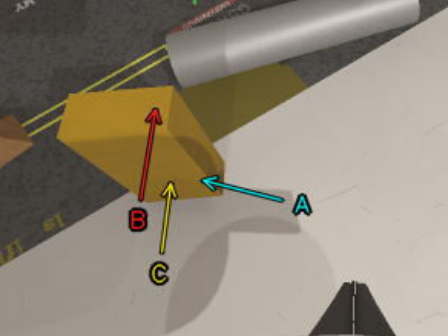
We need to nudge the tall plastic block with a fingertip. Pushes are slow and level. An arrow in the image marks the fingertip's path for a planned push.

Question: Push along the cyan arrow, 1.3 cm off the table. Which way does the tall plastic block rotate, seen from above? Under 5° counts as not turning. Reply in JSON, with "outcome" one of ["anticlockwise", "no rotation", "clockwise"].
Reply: {"outcome": "no rotation"}
